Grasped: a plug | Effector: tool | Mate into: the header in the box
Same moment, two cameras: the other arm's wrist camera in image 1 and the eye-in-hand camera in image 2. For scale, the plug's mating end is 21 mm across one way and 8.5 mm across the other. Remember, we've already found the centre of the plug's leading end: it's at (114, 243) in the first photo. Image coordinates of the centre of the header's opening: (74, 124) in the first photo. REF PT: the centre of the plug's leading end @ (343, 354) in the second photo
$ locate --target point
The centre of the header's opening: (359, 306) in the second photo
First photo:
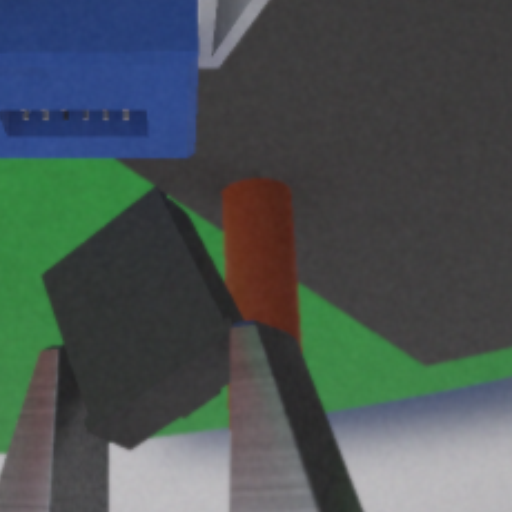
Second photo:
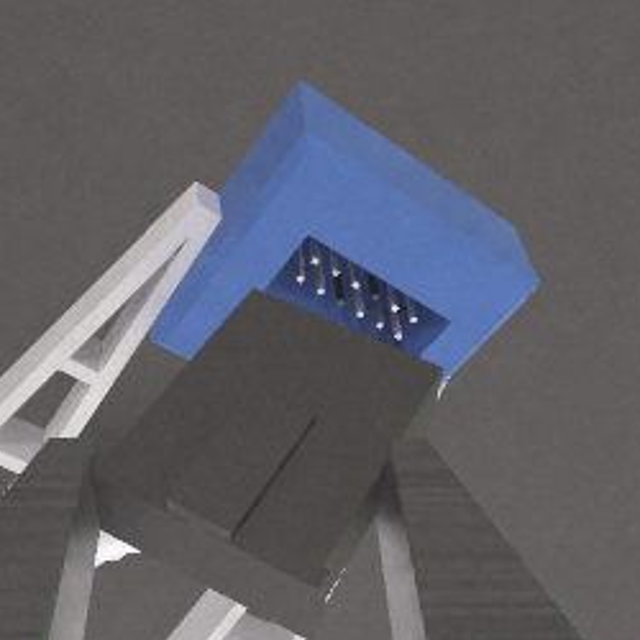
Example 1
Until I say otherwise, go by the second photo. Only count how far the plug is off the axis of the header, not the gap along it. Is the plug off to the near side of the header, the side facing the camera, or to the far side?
near

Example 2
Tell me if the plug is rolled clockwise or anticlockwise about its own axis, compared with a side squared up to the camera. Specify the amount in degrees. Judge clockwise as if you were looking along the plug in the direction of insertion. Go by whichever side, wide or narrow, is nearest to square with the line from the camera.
Anticlockwise, 19 degrees

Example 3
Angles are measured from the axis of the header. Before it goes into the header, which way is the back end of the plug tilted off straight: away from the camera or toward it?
The back end is tilted 4° away from the camera.

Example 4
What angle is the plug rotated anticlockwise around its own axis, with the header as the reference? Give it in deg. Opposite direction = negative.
30

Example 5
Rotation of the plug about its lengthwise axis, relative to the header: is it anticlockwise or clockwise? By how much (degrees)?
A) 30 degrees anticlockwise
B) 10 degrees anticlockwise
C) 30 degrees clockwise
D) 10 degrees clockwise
A
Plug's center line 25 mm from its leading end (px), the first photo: (173, 380)
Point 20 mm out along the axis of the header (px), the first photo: (67, 255)
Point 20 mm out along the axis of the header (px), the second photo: (377, 413)
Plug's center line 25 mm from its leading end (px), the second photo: (211, 536)
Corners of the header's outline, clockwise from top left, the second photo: (308, 234), (451, 322), (405, 371), (263, 291)
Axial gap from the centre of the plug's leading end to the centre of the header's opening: 0.017 m
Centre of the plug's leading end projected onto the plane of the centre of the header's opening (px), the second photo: (331, 265)
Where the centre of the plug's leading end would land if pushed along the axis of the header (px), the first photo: (117, 131)
